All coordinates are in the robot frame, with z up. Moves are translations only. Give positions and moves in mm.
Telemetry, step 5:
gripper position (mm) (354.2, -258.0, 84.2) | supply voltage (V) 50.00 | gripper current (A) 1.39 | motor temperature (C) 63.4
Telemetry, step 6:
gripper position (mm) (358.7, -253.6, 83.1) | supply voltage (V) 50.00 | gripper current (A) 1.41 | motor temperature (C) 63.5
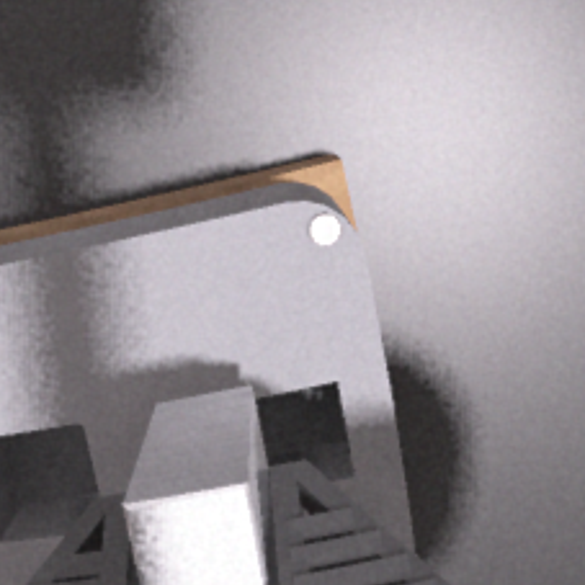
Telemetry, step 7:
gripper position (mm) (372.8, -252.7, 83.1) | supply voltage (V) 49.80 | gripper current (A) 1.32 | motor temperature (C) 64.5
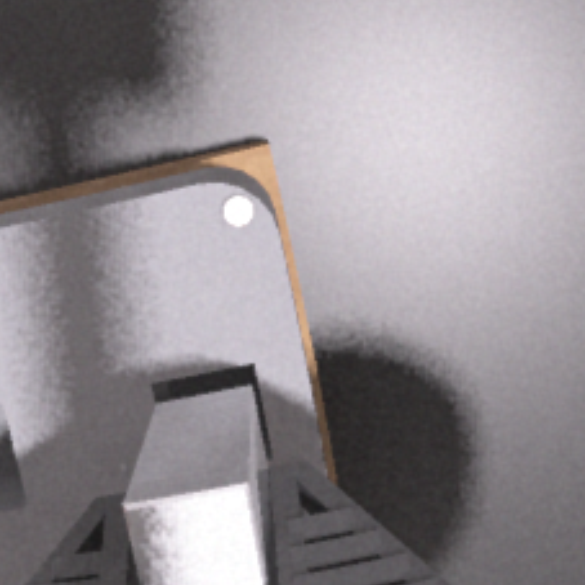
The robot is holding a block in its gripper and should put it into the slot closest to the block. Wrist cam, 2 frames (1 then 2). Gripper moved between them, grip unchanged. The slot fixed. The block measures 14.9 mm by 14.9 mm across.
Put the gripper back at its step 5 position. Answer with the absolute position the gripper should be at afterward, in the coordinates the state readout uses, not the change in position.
(354.2, -258.0, 84.2)
